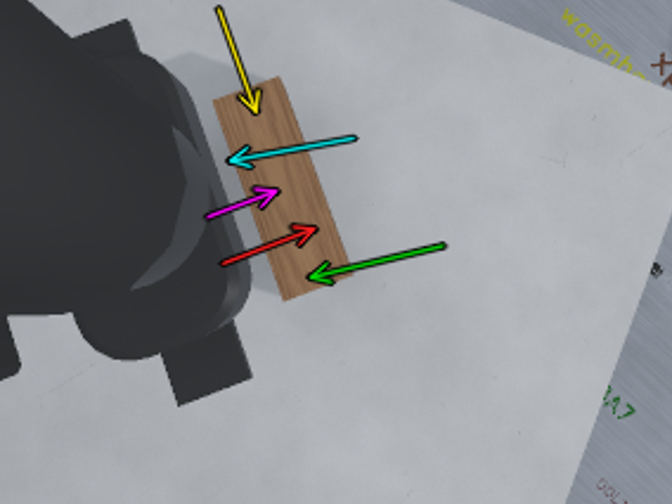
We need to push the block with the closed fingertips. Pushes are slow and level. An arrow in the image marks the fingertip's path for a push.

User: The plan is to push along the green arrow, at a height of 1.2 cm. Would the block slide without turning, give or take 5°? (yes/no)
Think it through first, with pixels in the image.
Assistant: The push goes from (443, 245) to (310, 277).
In the image, it goes mostly left.
The center of mass is at (284, 188).
The push's line passes below the center of mass.
Pushing left, below the center of mass, turns it clockwise.
Answer: no
